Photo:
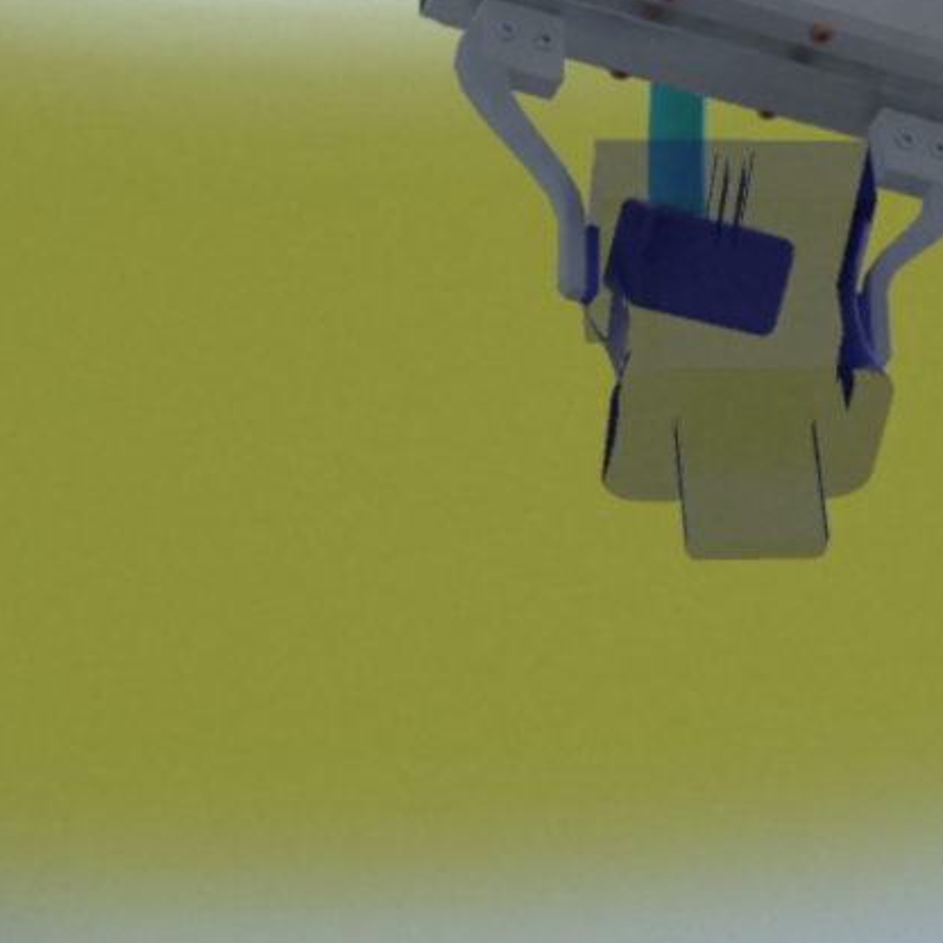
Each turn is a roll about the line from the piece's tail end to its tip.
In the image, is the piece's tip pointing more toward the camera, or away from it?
Toward

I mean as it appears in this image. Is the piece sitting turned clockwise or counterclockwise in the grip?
Counterclockwise
